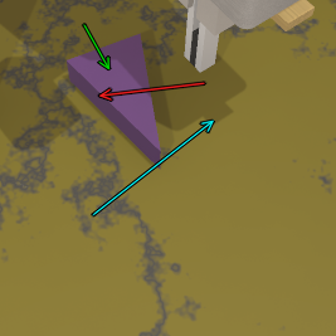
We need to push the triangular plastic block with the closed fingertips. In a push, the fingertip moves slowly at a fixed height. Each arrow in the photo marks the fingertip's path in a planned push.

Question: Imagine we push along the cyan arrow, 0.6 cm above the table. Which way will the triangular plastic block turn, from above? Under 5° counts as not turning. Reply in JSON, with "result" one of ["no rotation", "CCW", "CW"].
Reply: {"result": "CCW"}
